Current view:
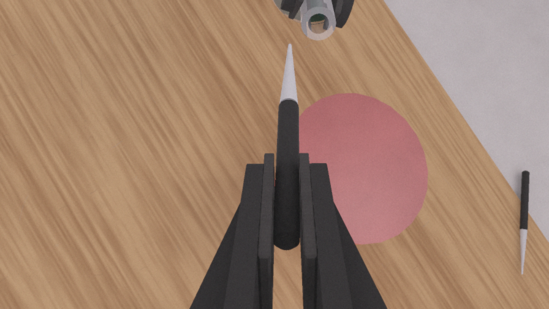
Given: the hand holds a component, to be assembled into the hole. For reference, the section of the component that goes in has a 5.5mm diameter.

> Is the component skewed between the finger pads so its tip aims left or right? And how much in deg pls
right, 1°
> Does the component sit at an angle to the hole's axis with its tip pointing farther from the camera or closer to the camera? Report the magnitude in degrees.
closer, 6°
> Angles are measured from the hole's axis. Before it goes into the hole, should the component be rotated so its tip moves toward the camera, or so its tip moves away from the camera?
It should be rotated so its tip moves away from the camera.
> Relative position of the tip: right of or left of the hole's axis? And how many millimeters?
left, 10.5 mm
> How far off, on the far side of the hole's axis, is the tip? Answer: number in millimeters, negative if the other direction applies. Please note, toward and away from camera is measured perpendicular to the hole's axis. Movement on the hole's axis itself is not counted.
4.0
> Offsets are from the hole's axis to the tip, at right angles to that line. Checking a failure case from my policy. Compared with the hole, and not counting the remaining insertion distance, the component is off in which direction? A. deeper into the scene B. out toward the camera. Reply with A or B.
A
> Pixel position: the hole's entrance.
(318, 23)
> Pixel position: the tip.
(289, 45)
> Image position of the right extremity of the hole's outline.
(329, 22)
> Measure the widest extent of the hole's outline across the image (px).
21 px
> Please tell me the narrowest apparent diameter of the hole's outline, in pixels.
20 px
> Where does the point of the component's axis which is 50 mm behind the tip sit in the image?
(288, 135)
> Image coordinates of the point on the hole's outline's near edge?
(318, 13)
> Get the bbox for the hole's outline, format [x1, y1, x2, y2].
[308, 13, 329, 33]
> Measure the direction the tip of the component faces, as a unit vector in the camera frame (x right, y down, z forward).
[0.04, -0.65, 0.76]
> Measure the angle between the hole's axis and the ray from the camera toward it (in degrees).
20°
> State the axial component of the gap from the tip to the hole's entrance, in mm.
7.4 mm
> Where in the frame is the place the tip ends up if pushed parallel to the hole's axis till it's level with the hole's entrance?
(289, 37)
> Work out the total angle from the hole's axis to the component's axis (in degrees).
7°
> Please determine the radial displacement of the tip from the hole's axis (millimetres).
11.3 mm
